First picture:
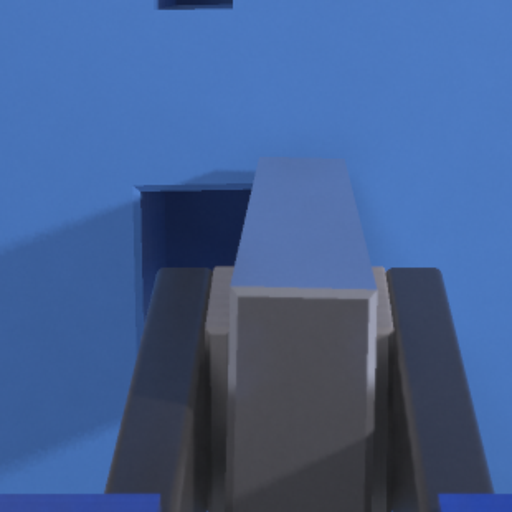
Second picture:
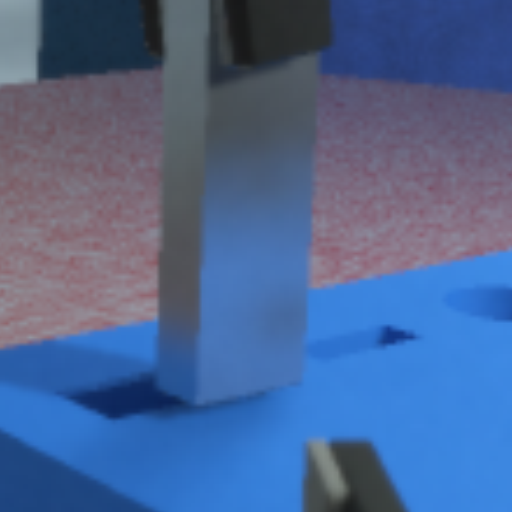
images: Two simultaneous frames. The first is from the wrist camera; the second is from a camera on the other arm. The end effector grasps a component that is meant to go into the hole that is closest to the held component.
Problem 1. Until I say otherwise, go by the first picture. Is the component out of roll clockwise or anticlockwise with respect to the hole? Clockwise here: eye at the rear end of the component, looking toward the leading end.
clockwise

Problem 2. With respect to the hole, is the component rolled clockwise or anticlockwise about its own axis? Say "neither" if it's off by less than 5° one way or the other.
neither

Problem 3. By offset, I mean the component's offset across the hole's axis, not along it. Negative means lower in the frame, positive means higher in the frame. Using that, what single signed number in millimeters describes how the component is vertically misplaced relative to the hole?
+7 mm

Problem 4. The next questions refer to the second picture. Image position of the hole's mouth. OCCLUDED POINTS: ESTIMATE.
(149, 390)

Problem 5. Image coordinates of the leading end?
(230, 388)

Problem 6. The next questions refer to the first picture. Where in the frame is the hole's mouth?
(199, 294)

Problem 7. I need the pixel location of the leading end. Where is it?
(299, 246)

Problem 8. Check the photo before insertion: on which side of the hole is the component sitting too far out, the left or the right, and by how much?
The right, 13 mm

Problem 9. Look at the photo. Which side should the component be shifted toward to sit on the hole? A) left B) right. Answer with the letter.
A

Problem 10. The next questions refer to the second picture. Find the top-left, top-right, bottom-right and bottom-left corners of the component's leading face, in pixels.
(160, 391), (260, 370), (297, 384), (196, 407)

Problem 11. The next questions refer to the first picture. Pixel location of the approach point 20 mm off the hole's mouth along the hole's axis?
(189, 327)

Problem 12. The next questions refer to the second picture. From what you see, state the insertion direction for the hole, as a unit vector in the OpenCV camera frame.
[-0.02, 0.98, 0.21]

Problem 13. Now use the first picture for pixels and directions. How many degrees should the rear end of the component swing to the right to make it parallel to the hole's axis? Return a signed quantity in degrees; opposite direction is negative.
0

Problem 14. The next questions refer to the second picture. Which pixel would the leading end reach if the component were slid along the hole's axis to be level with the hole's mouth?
(229, 403)

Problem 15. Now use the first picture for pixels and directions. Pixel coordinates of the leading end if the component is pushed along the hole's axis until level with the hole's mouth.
(299, 242)

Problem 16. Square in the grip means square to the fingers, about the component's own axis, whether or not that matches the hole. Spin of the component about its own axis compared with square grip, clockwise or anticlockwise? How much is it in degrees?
clockwise, 1°

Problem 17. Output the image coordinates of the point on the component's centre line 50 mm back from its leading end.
(299, 329)

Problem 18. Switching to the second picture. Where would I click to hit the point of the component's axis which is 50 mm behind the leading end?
(241, 92)
